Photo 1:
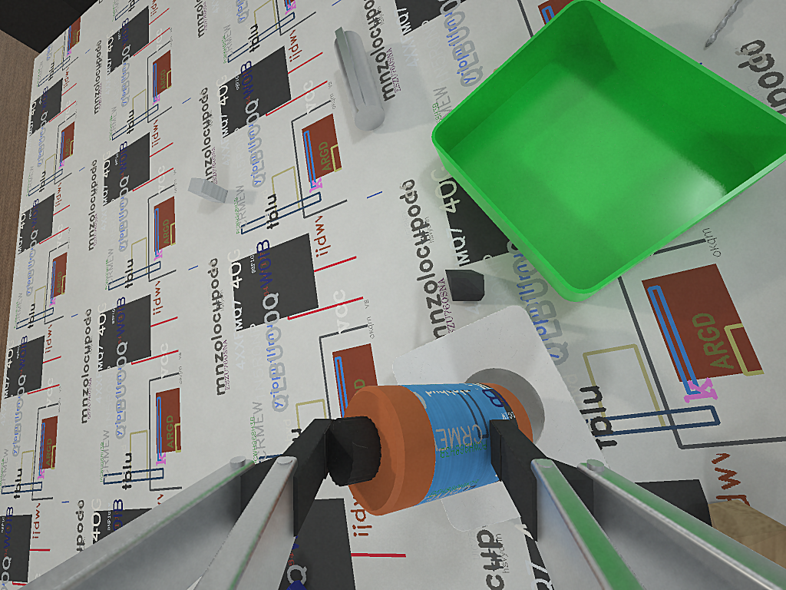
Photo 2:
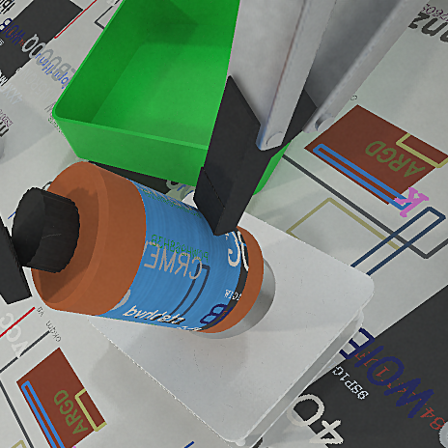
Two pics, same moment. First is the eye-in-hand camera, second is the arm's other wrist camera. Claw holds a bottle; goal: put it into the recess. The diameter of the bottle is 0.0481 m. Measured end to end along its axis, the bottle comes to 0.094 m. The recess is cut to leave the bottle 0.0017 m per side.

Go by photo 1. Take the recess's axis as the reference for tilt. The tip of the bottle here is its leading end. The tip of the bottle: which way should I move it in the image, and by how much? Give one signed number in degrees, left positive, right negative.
32°
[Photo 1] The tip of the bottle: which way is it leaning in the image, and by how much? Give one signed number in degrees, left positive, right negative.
-32°
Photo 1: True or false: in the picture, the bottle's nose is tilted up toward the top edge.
False
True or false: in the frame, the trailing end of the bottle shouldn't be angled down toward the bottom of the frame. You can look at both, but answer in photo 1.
False
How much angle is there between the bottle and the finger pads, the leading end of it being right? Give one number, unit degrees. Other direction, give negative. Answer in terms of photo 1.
52
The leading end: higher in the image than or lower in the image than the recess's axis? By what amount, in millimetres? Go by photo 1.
lower, 5.5 mm
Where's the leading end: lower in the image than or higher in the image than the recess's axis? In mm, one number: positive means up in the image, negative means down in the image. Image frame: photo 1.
-5.5
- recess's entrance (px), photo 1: (497, 411)
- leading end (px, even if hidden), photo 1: (494, 428)
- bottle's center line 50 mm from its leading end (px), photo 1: (425, 438)
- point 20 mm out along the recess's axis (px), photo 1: (494, 418)
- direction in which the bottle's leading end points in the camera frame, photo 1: [0.81, 0.13, 0.56]
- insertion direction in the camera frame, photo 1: [0.38, 0.15, 0.91]
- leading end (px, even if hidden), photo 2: (218, 280)
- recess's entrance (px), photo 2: (220, 290)
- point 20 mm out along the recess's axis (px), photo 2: (213, 270)
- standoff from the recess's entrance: 19.0 mm
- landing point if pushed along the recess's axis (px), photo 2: (224, 299)
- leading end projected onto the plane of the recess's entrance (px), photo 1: (497, 421)
